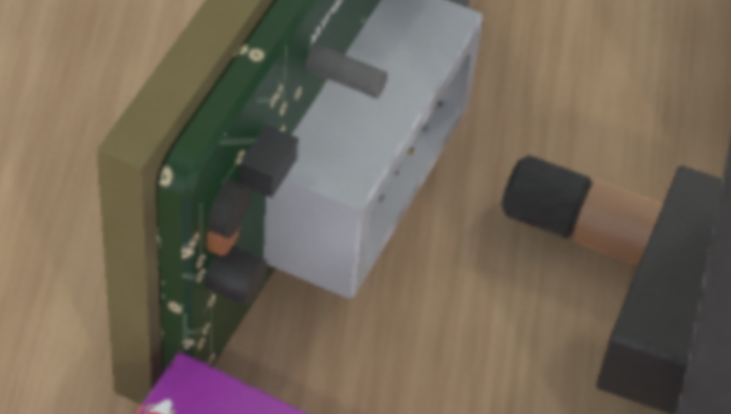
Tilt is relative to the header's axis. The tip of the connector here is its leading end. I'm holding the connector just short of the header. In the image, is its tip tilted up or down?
Down

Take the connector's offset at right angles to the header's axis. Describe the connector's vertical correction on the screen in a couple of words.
Move it up

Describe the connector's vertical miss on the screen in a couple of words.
Too far down

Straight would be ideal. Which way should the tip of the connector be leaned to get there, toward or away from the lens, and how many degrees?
Away from the lens, 3°

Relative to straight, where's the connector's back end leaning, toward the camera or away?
It's leaning away from the camera.
